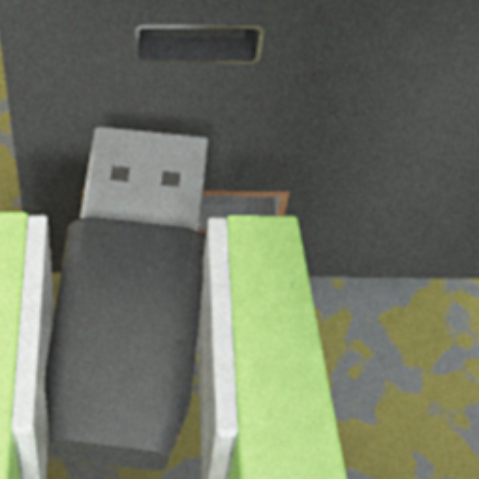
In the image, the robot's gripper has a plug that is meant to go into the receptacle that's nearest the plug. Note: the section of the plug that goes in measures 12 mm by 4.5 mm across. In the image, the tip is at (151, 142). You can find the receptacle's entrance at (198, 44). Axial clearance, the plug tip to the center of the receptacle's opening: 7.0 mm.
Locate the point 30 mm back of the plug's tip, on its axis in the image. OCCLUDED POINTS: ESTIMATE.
(115, 404)
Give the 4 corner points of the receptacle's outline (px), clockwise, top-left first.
(138, 27), (260, 28), (255, 61), (138, 60)
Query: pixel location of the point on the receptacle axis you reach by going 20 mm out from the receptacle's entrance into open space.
(202, 202)
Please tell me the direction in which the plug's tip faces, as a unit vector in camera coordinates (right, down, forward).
[0.13, -0.88, 0.45]
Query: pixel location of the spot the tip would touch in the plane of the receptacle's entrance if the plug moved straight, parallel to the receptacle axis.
(151, 92)
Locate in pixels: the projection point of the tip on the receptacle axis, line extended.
(199, 96)
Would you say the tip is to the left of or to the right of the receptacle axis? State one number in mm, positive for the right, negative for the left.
-5.1
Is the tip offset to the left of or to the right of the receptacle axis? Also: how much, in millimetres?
Left, 5.1 mm
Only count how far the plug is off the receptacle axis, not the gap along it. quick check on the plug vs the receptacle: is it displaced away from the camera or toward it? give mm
away from the camera, 7.5 mm
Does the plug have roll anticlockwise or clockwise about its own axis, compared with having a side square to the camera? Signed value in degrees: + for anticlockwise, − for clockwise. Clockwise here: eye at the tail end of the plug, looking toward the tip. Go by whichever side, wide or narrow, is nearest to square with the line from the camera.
3.0
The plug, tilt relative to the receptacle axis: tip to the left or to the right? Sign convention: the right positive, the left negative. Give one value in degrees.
6.6
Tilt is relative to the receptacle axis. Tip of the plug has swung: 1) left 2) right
2
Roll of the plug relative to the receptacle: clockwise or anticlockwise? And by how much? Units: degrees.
0.0°
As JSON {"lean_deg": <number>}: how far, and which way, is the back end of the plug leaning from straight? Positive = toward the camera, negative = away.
{"lean_deg": -3.9}
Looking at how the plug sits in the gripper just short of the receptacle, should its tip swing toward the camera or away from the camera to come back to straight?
Its tip should swing 3.9° away from the camera.
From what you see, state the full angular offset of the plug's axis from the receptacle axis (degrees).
7.6°
